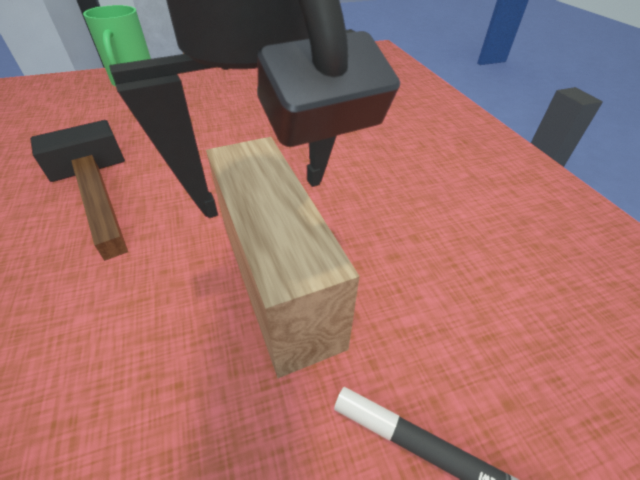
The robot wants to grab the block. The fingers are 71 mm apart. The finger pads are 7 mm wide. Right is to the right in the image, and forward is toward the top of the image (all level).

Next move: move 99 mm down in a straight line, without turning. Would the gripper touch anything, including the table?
Yes.
